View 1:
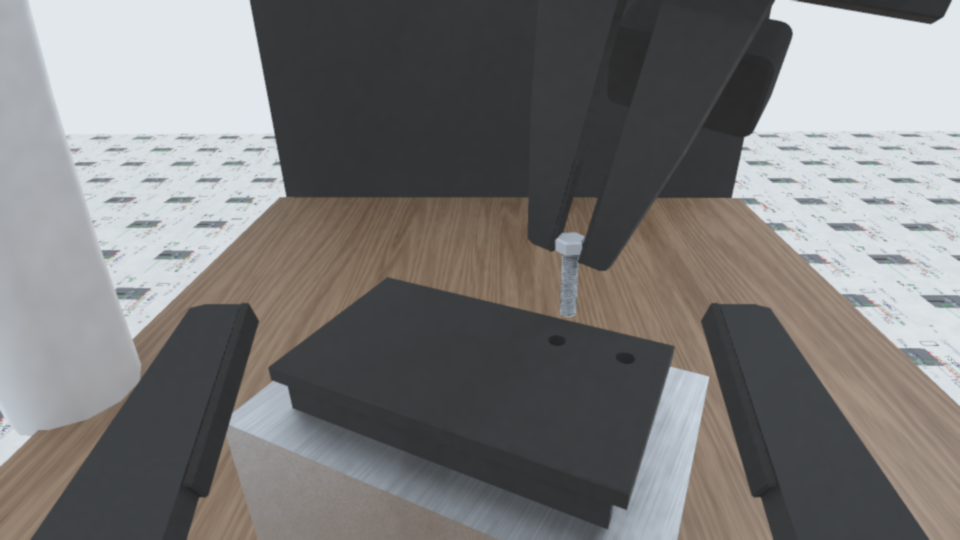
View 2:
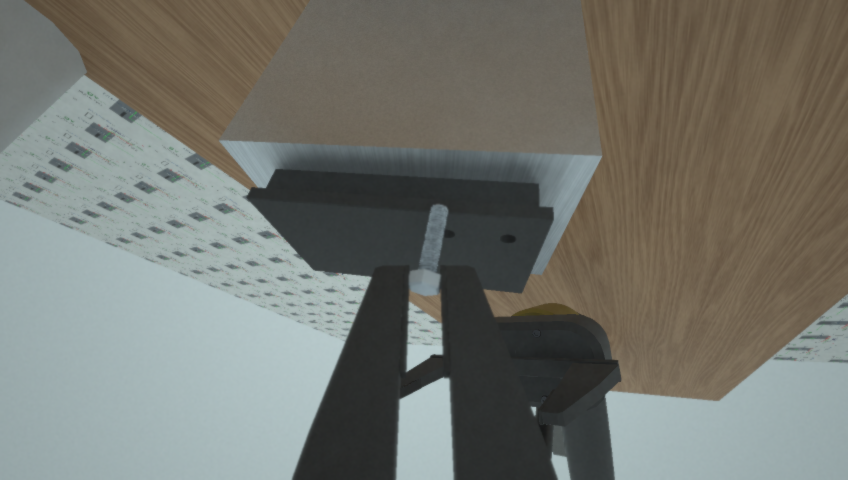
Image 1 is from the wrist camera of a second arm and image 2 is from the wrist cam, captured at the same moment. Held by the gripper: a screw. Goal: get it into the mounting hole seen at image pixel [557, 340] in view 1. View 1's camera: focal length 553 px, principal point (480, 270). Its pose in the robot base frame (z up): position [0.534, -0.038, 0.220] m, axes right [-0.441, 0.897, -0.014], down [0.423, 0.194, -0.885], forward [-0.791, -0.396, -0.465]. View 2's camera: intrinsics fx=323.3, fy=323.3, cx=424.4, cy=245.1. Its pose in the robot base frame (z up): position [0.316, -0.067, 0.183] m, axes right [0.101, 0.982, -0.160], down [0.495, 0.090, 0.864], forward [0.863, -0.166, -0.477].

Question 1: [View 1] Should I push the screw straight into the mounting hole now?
No. Shift the screw 2.7 mm left and 14.2 mm closer to the camera. Then guide it straight in.
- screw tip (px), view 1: (567, 313)
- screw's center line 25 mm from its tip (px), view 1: (571, 238)
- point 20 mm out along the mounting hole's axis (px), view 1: (560, 279)
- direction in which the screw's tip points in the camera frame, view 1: [0.03, 0.89, 0.45]
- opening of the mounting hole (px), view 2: (447, 233)
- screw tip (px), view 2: (439, 209)
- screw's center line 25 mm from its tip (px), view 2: (423, 288)
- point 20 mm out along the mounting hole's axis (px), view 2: (438, 290)
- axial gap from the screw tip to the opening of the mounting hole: 0.7 mm
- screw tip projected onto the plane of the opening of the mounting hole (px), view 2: (439, 207)
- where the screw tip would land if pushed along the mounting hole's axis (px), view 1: (567, 314)
